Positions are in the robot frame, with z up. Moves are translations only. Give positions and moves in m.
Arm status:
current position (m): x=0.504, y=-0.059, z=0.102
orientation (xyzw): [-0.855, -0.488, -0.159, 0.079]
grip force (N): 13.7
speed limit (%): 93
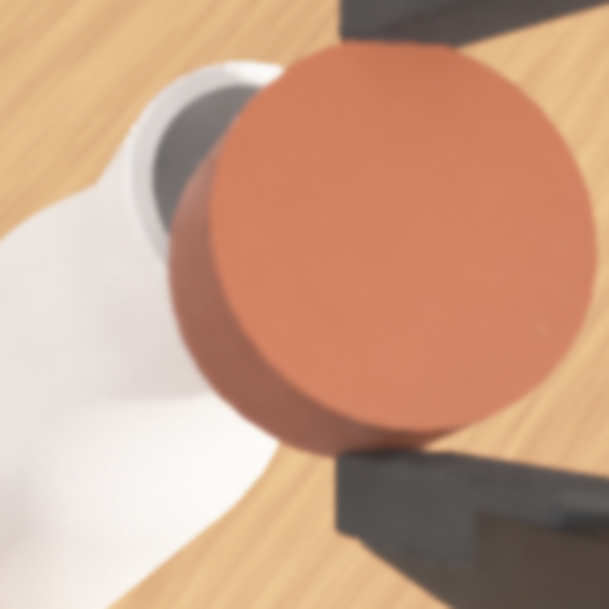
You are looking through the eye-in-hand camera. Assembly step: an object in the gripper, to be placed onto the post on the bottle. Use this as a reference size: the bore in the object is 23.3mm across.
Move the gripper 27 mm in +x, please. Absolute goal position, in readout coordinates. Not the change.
x=0.531, y=-0.059, z=0.102
